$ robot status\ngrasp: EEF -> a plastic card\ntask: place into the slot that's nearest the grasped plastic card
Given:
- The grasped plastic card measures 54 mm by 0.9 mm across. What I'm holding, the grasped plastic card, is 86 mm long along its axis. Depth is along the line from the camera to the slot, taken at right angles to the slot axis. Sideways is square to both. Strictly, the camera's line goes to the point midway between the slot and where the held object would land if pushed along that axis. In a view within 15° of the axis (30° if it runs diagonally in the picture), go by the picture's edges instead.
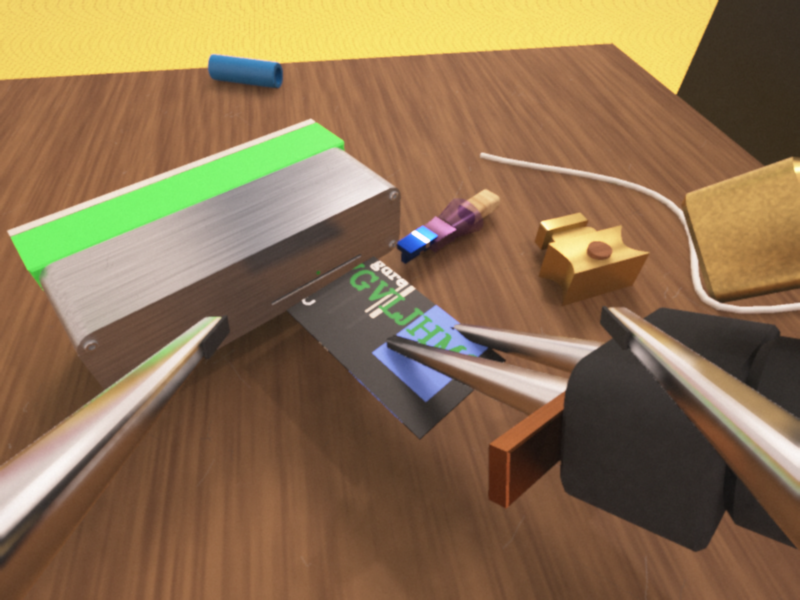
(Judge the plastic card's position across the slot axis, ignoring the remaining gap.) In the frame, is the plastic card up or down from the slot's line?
It's up from the line in the frame.

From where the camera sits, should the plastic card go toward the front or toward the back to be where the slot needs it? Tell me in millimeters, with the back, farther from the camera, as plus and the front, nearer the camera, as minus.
+7 mm

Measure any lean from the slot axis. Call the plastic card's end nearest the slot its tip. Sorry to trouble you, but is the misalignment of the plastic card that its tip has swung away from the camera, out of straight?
No

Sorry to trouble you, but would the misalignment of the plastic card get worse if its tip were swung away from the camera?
No

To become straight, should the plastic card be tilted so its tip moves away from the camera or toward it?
It should be tilted so its tip moves away from the camera.

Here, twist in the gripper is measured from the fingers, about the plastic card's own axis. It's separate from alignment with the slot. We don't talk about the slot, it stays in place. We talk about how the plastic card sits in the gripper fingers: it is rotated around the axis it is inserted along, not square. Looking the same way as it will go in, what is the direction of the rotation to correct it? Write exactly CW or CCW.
CW

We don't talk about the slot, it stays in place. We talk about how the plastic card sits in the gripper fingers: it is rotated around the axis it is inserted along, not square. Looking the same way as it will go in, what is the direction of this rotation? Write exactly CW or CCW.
CCW
